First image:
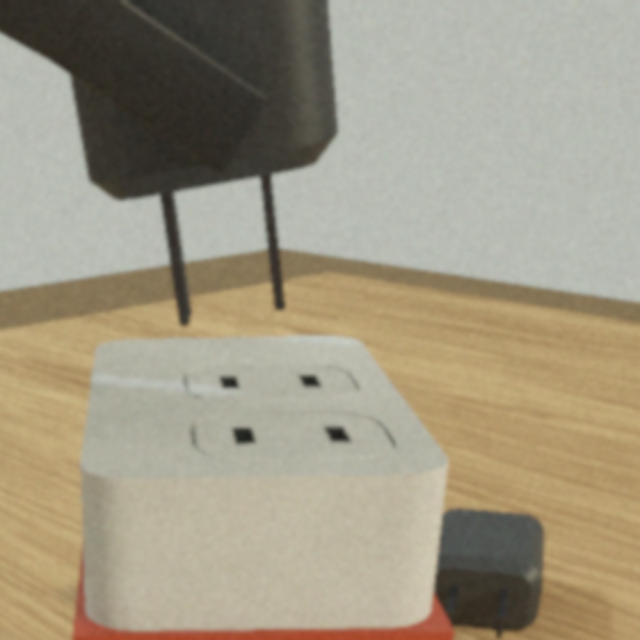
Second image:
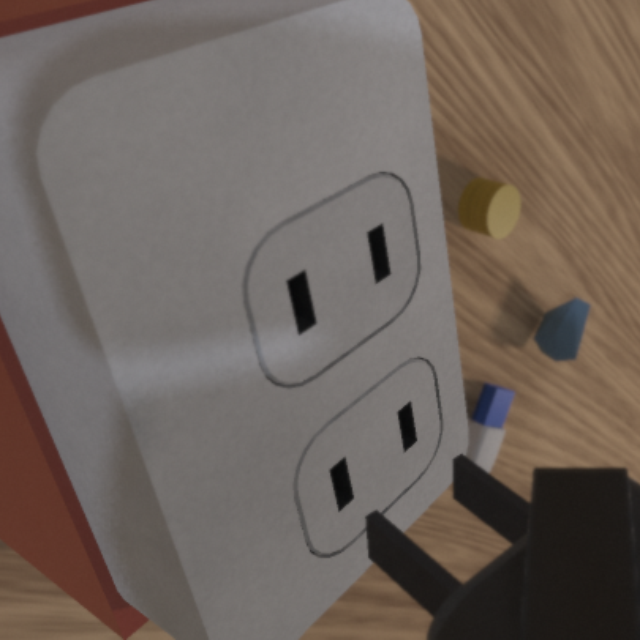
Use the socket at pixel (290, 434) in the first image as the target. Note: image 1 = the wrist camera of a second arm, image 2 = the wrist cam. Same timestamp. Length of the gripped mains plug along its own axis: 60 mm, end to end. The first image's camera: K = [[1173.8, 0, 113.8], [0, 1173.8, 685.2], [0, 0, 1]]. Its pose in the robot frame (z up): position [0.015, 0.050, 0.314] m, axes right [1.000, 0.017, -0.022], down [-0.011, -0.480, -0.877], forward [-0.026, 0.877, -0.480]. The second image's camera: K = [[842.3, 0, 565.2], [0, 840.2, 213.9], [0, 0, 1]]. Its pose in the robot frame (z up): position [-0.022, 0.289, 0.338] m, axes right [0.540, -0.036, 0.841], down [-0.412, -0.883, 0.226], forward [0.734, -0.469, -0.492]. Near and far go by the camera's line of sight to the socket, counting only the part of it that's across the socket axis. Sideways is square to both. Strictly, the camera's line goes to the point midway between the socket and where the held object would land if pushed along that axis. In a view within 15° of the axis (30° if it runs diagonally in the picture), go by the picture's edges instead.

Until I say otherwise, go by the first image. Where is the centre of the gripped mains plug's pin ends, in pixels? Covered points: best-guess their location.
(232, 313)
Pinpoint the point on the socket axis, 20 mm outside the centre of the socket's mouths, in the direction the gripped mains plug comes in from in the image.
(298, 282)
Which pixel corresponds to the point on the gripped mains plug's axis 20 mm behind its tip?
(212, 154)
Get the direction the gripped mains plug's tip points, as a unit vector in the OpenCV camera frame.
[0.18, 0.84, 0.50]
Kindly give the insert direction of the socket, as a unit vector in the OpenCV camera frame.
[0.02, 0.88, 0.48]
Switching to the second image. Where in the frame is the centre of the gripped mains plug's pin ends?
(414, 502)
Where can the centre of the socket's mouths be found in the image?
(376, 454)
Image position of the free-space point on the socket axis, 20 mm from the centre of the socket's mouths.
(492, 512)
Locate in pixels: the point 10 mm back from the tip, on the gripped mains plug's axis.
(472, 549)
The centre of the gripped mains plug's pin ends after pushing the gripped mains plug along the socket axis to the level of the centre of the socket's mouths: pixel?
(325, 455)
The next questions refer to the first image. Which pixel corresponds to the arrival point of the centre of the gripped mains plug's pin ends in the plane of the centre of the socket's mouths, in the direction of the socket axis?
(229, 422)
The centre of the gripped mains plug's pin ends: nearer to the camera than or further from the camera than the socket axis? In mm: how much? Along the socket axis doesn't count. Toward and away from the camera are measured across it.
further, 5.5 mm
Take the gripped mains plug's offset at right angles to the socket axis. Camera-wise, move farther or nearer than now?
Nearer
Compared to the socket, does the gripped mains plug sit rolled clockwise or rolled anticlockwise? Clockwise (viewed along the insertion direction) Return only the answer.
clockwise
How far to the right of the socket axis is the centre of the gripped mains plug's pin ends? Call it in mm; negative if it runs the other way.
-8.4
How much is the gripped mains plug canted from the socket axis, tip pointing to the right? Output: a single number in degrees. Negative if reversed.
+9
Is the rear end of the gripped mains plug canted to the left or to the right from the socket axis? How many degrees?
left, 9 deg
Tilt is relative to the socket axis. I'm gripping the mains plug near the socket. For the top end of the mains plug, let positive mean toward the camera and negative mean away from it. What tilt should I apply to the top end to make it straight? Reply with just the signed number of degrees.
-3
